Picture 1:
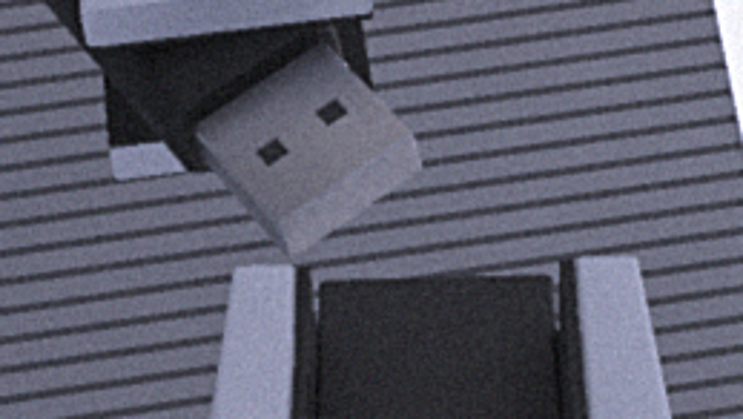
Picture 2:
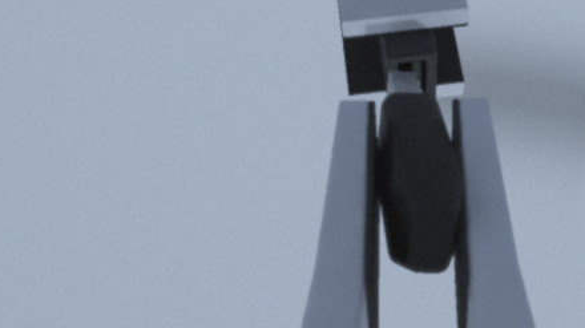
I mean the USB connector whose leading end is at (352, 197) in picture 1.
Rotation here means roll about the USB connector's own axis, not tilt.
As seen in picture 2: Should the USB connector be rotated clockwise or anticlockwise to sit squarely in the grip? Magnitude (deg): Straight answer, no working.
7° anticlockwise
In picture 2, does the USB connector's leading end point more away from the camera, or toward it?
Away
